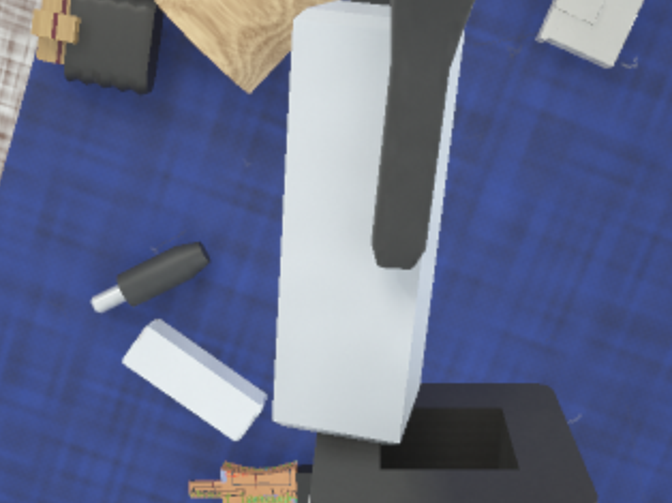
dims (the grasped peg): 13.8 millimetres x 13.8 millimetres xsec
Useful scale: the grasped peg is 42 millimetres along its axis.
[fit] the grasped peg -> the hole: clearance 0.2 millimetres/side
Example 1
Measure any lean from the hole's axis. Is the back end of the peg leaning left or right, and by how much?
Right, 5°
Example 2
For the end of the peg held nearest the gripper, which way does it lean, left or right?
right
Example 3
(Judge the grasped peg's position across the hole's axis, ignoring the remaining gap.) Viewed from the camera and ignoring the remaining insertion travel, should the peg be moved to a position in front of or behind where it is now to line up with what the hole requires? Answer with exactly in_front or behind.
in_front
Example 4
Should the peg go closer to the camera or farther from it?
Closer
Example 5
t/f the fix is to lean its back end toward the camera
false
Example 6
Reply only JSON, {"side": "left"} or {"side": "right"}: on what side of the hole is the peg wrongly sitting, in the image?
{"side": "left"}
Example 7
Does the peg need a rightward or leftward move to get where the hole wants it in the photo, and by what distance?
Rightward, 11 mm
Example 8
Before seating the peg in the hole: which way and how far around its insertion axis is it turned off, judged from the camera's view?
clockwise 11°
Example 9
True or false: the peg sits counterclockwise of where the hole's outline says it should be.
False.
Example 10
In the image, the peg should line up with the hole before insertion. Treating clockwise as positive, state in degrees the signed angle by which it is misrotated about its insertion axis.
+11°
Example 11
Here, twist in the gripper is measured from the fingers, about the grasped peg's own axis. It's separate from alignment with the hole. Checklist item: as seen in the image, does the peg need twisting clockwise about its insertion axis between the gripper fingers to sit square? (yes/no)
No
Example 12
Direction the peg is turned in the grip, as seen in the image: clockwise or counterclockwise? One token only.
clockwise
